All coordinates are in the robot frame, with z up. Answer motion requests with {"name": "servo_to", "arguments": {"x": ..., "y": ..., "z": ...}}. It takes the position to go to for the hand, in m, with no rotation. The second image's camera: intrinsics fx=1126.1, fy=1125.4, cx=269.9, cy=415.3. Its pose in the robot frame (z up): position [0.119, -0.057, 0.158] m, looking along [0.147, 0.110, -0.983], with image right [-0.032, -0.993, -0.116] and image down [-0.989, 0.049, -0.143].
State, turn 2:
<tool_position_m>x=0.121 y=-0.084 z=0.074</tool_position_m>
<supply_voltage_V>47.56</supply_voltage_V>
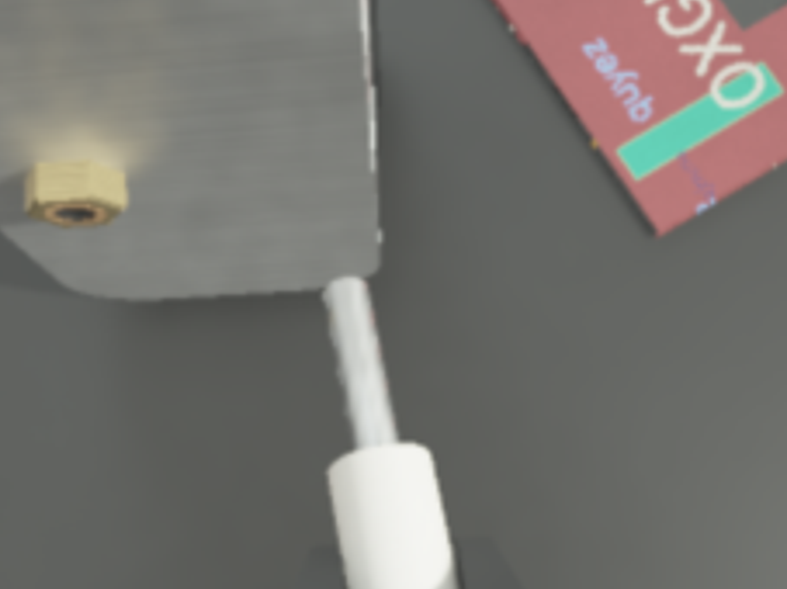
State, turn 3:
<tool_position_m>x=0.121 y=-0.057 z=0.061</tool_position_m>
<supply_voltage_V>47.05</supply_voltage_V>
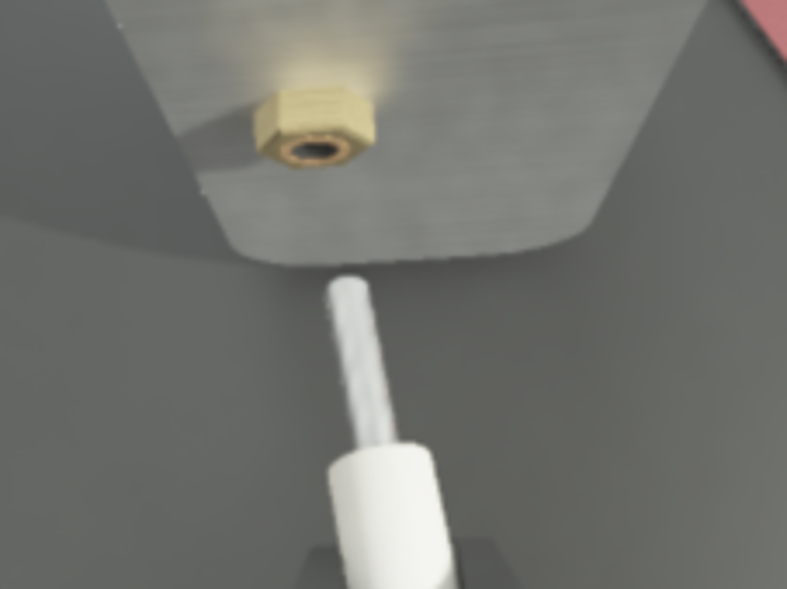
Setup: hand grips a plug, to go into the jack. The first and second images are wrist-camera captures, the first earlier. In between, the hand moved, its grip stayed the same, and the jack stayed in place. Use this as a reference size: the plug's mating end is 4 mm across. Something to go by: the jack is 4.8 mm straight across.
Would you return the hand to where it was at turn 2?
{"name": "servo_to", "arguments": {"x": 0.121, "y": -0.084, "z": 0.074}}
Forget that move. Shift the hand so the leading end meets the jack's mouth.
{"name": "servo_to", "arguments": {"x": 0.134, "y": -0.055, "z": 0.061}}
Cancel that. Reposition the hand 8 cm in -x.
{"name": "servo_to", "arguments": {"x": 0.041, "y": -0.057, "z": 0.061}}
